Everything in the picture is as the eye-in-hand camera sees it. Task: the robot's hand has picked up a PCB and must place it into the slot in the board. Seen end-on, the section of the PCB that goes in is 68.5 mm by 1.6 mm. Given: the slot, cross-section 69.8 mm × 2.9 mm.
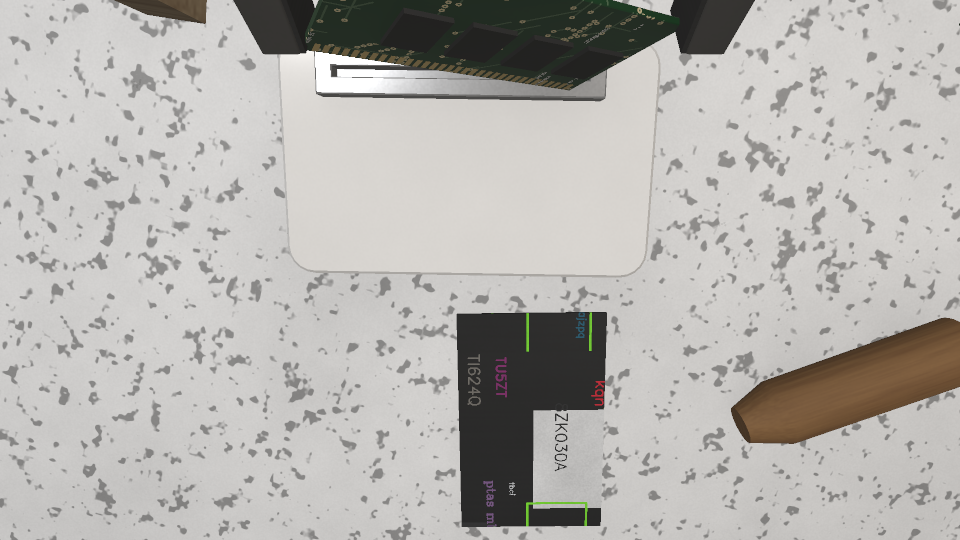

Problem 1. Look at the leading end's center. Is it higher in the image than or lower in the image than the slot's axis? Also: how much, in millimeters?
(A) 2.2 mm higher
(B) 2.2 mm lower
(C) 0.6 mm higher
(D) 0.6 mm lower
B
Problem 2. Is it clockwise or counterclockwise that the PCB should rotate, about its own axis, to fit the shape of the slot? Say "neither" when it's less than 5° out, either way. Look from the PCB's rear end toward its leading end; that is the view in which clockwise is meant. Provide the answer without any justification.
neither
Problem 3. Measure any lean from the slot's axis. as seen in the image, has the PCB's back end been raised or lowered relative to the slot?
it's been raised.
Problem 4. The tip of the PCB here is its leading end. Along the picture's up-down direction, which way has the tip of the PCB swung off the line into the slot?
Downward
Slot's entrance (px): x=460, y=72
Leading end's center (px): x=452, y=69
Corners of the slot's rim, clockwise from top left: x=331, y=65, x=590, y=69, x=589, y=80, x=331, y=76
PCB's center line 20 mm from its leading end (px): x=493, y=32
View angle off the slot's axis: 10°
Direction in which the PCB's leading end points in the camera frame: [-0.48, 0.05, 0.88]
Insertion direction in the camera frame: [0.00, -0.19, 0.98]
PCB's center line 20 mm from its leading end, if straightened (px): x=445, y=51
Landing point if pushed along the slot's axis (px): x=456, y=81
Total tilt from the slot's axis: 32°
